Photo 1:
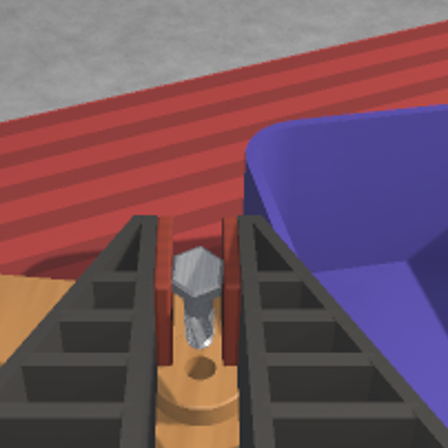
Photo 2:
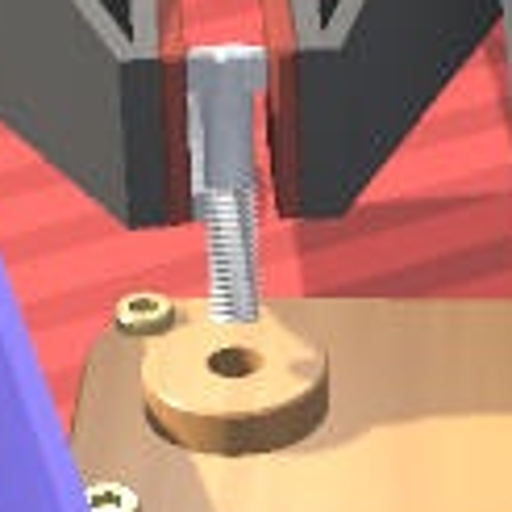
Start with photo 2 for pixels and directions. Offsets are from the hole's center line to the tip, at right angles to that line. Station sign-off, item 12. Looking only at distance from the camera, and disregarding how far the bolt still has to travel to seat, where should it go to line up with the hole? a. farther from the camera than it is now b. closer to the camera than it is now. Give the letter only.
a
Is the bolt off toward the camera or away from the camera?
toward the camera
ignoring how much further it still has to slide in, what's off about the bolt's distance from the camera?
it's too close
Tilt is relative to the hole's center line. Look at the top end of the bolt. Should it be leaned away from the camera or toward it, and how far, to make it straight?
Toward the camera, 20 degrees
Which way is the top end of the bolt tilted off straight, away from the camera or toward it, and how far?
Away from the camera, 20 degrees
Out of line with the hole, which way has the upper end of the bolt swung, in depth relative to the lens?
Away from the lens
